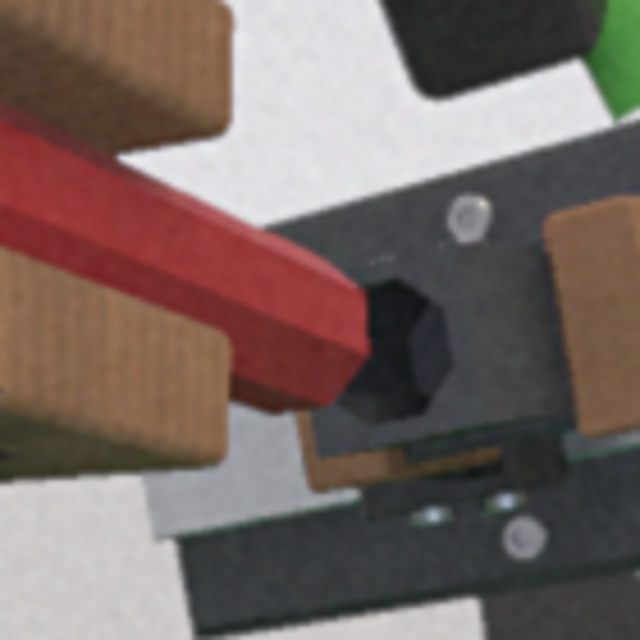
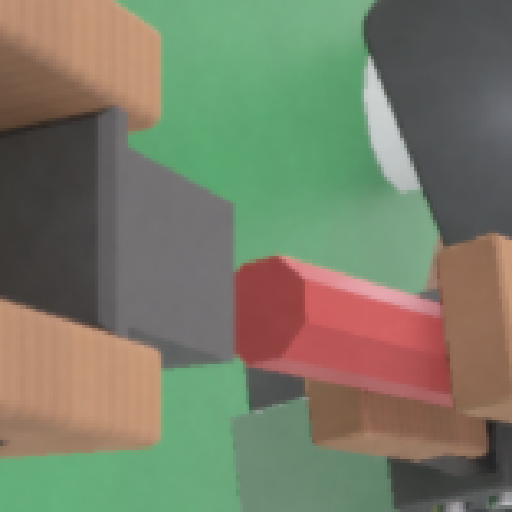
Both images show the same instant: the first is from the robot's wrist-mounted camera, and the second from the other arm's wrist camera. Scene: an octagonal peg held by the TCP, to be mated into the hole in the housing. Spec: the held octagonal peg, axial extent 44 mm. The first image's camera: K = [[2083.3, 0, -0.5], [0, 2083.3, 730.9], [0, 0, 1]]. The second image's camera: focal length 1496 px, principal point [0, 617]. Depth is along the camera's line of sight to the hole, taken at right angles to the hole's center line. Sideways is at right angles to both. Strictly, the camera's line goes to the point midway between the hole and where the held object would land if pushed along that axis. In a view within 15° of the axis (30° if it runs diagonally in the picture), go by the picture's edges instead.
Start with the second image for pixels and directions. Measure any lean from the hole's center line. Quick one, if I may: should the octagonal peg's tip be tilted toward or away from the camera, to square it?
Toward

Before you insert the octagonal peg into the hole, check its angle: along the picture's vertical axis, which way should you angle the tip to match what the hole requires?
Up

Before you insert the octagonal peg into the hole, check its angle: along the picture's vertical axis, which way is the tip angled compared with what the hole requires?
Down

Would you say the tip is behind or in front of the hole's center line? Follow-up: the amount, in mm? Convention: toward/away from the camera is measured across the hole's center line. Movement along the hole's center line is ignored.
in front, 0.2 mm
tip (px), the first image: [296, 337]
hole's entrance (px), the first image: [383, 352]
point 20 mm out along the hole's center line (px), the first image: [270, 357]
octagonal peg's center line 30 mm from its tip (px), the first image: [57, 241]
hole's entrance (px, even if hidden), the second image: [163, 292]
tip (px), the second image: [261, 310]
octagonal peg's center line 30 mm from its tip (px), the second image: [415, 349]
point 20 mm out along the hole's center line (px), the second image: [257, 329]
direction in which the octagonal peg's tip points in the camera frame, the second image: [-0.70, 0.00, -0.72]
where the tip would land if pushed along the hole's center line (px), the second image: [173, 273]
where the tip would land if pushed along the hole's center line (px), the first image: [400, 335]
